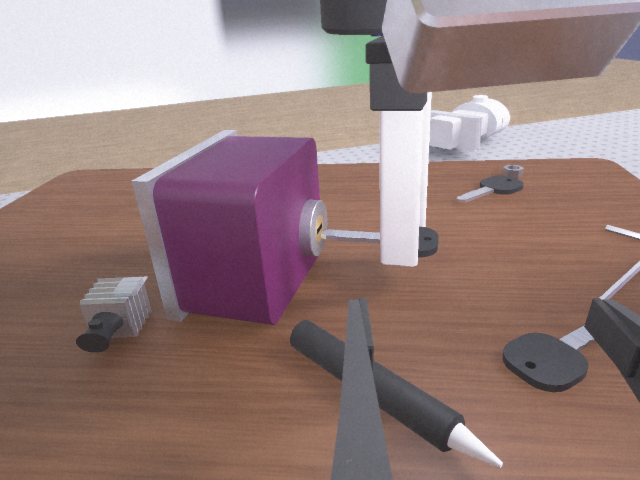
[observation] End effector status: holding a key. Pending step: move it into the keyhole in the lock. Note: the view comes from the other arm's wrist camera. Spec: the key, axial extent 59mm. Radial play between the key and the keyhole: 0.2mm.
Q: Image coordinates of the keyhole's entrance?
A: [319, 228]
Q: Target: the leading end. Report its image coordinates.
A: [321, 234]
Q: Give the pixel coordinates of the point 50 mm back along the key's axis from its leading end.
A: [419, 241]
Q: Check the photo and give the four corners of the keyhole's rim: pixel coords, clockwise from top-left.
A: [321, 222], [322, 227], [317, 234], [316, 229]
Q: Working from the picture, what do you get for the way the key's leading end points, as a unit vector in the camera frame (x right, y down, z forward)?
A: [-0.97, -0.07, 0.22]
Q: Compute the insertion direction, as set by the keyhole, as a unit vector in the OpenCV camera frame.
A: [-0.95, -0.08, 0.29]
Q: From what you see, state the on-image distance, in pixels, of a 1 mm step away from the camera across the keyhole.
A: 0.6
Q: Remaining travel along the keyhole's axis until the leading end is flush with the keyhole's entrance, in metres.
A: 0.0009 m
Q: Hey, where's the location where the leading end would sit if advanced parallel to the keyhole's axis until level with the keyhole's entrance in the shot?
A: [319, 234]
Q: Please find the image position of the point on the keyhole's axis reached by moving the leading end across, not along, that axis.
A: [321, 228]
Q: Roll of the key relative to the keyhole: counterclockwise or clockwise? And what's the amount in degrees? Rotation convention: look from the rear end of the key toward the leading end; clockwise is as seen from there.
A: Unclear from this view: probably between 8.0° clockwise and 22.0° counterclockwise. I'd look again from closer, or from another side.
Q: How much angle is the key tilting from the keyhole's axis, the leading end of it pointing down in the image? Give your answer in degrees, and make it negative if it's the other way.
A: +0.8
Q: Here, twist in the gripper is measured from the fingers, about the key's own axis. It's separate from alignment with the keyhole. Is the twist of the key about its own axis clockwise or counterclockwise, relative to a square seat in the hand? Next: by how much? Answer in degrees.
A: Can't tell exactly from this view: probably between 12.0° clockwise and 18.0° counterclockwise. I'd look again from closer, or from another side.
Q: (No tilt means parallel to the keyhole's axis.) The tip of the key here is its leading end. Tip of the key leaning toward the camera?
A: Yes
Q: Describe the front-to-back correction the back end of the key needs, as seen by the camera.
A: Leaning toward the camera
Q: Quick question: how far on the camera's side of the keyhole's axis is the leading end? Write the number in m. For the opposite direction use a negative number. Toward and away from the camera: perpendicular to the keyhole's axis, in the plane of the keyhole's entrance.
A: -0.0016
